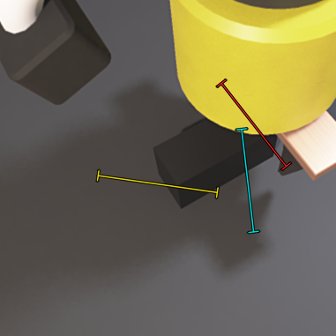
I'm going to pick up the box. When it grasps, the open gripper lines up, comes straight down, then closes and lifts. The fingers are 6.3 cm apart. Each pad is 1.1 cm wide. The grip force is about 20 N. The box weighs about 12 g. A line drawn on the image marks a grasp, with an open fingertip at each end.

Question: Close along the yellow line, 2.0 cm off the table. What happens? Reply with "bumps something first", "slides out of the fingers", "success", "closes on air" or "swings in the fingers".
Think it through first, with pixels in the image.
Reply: Open fingertips: (98, 175) and (217, 192)
Way in: clear.
The fingers overlap it by 1.0 cm from their tips.
They meet a corner or a slope.
That's too steep for friction to hold.
Answer: slides out of the fingers
